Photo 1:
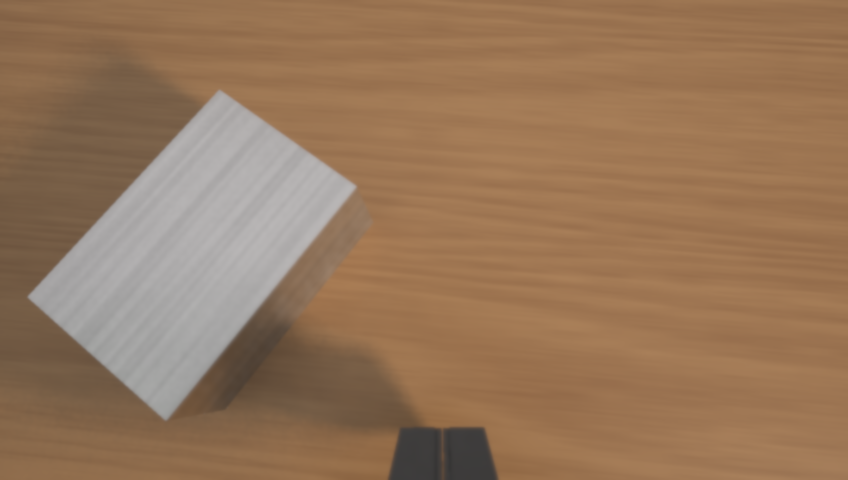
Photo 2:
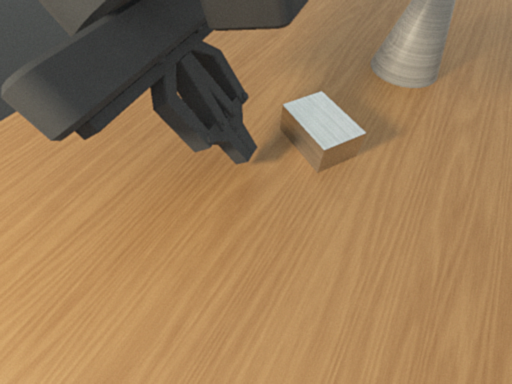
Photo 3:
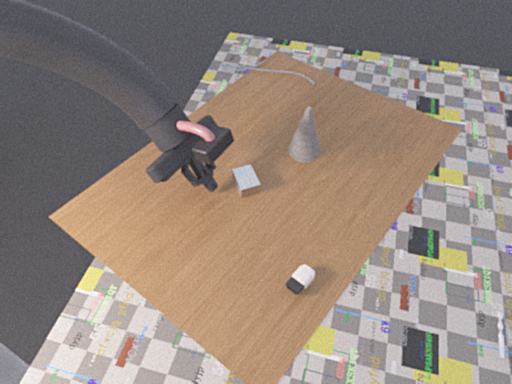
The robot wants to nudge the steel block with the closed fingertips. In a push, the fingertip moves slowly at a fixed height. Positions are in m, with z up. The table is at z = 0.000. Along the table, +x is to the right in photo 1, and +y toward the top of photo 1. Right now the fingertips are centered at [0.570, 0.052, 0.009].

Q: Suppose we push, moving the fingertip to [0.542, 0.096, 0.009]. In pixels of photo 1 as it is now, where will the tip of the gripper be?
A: [300, 211]

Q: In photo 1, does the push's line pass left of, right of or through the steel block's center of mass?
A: Right of it

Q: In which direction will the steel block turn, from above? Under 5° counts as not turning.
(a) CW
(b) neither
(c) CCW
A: c
